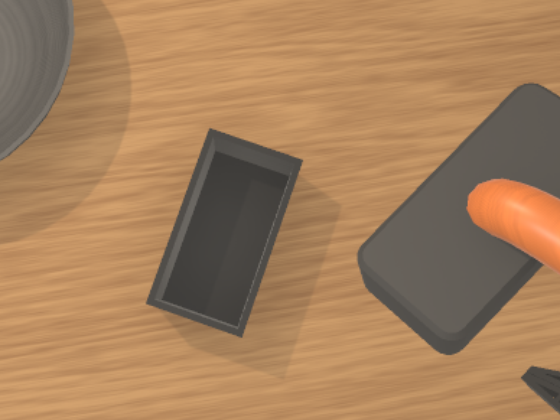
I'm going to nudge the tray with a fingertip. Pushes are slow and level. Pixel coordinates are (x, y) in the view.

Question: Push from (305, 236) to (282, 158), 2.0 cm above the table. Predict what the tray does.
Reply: It slides, and turns counterclockwise by about 15° (seen from above).
